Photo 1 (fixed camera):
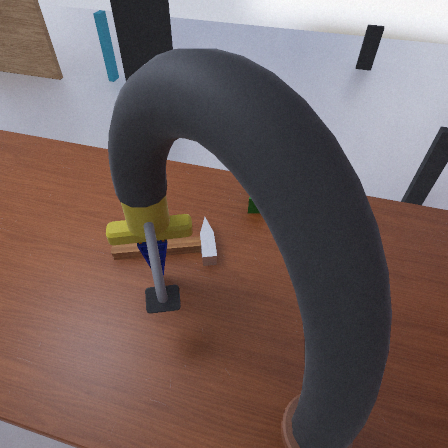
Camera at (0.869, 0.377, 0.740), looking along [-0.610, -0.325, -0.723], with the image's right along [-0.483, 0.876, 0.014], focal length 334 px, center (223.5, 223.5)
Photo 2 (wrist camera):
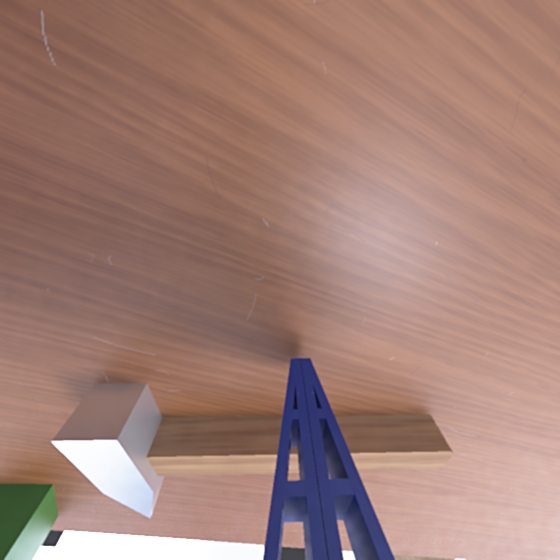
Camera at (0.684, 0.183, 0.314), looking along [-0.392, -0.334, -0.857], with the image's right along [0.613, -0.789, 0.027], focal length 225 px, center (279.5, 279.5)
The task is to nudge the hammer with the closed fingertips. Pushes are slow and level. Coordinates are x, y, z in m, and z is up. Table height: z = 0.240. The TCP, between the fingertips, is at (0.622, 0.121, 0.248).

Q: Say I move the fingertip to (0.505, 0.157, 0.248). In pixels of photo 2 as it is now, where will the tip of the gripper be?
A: (128, 450)

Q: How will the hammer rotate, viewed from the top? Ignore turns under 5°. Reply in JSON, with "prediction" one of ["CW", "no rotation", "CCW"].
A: {"prediction": "no rotation"}
